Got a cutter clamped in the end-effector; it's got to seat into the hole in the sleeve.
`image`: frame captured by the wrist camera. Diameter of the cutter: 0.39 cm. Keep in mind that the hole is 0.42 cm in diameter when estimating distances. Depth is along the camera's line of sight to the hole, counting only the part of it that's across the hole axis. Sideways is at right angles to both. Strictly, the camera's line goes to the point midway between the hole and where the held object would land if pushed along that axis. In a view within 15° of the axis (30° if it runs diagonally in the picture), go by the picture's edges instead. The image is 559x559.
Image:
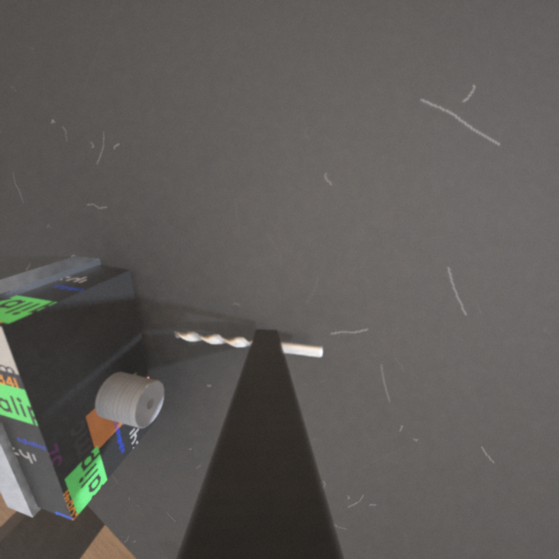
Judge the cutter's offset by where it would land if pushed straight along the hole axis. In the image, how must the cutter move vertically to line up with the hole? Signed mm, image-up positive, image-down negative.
-27.2 mm

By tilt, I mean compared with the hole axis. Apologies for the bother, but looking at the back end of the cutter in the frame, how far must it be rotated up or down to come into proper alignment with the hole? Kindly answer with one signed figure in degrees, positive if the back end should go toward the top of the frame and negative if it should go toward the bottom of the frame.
-3°
